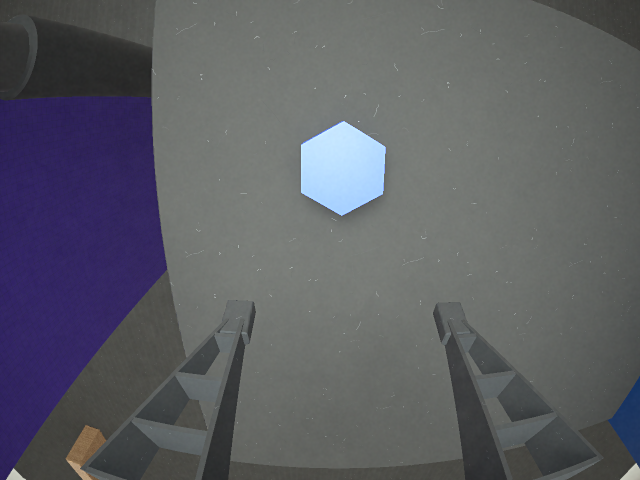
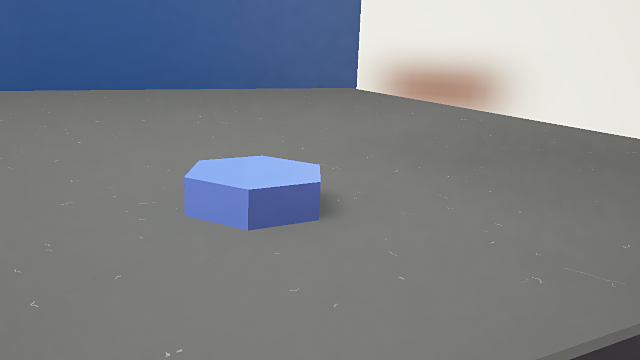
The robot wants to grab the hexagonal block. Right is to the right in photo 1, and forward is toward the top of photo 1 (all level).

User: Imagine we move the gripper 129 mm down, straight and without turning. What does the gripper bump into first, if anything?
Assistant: Nothing
